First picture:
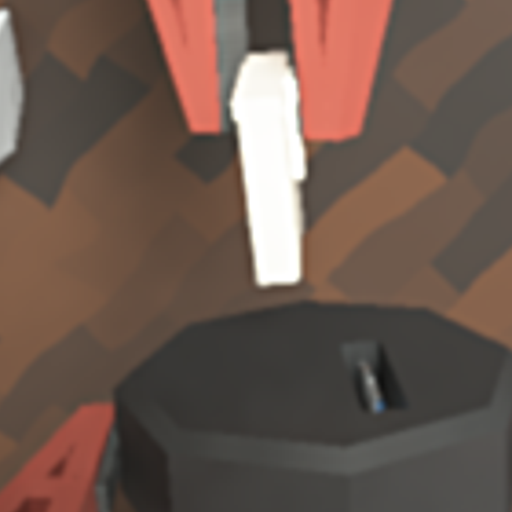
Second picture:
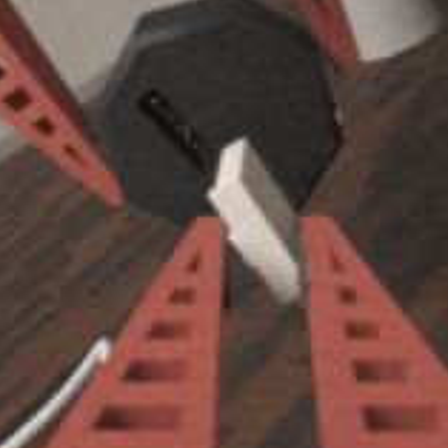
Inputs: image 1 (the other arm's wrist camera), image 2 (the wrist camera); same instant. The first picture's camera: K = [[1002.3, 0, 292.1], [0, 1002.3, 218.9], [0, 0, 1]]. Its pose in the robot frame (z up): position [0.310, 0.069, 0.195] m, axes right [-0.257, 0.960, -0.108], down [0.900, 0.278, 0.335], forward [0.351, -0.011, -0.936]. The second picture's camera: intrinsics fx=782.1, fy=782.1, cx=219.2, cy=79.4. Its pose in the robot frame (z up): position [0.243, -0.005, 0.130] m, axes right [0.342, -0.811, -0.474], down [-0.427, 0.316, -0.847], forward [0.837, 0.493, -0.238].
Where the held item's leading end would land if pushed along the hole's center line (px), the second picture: (261, 157)
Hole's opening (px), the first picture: (372, 373)
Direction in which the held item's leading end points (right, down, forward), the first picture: [0.10, 0.92, 0.38]
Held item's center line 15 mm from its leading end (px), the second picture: (261, 221)
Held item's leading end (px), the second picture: (262, 187)
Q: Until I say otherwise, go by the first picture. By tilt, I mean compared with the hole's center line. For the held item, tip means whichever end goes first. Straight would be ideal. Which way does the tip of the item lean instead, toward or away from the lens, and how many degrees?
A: Away from the lens, 9°
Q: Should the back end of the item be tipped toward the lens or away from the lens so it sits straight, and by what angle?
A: Away from the lens, 9°
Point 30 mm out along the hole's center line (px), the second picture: (164, 214)
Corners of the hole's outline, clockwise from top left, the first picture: (339, 343), (380, 341), (410, 408), (362, 411)
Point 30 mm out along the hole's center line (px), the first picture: (365, 124)
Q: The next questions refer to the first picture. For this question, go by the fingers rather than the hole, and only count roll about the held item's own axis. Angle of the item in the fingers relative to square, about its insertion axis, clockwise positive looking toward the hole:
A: -31°
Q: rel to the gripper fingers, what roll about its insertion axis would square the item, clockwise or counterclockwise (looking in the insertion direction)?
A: clockwise
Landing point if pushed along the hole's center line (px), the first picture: (285, 335)
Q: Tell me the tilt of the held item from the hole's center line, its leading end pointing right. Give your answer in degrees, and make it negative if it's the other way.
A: 3
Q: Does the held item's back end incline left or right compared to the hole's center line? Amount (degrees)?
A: 3 deg left
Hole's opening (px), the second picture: (178, 132)
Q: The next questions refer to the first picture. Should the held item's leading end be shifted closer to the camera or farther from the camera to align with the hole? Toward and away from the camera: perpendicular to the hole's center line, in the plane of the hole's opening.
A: Closer
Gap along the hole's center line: 12.0 mm
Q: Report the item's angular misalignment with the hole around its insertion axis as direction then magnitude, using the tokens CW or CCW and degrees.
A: CW 6
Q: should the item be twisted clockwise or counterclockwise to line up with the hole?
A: counterclockwise
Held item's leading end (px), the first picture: (281, 249)
